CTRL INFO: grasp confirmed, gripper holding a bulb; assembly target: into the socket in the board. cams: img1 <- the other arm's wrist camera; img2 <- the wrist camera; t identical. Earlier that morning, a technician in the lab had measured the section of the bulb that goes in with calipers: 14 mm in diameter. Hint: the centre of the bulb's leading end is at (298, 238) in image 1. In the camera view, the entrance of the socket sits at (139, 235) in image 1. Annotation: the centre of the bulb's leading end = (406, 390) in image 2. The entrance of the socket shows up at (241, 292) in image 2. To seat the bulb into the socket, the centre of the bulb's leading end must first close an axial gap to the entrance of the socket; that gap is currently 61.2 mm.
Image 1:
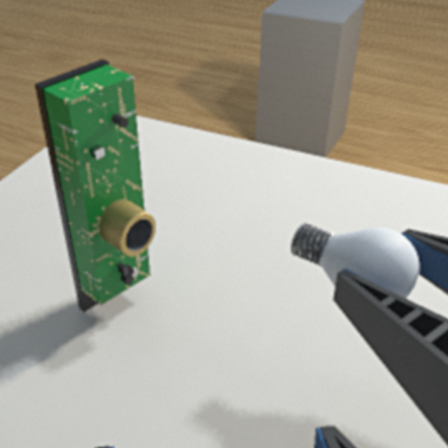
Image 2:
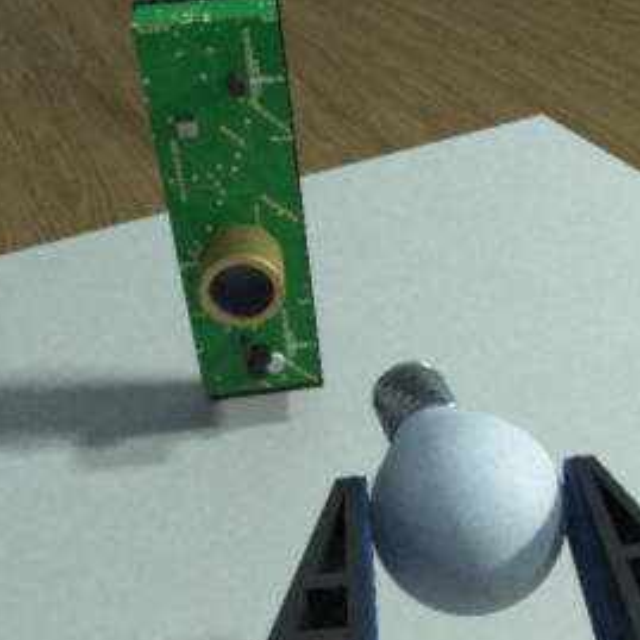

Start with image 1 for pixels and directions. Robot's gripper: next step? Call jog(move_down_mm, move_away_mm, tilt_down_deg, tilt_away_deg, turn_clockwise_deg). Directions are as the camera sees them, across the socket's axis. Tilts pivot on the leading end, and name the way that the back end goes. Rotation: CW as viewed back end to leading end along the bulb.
jog(31.8, -11.8, 6, -6, 0)

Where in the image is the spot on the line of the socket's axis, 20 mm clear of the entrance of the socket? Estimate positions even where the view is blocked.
(170, 255)

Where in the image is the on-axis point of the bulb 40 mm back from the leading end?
(394, 278)

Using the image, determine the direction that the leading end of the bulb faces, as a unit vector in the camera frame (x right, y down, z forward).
[-0.79, -0.42, 0.45]

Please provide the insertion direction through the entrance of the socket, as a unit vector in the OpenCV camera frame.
[-0.68, -0.49, 0.54]

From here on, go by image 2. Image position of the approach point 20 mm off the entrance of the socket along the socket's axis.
(242, 341)

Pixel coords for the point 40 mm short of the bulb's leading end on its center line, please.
(485, 549)

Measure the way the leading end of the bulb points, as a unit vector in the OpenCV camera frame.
[-0.31, -0.52, 0.80]

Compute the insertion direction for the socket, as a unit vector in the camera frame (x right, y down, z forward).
[-0.16, -0.53, 0.83]

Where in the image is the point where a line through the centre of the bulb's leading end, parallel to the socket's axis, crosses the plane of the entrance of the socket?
(368, 227)

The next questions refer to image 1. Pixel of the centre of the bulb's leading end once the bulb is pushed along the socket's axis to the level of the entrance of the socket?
(190, 180)
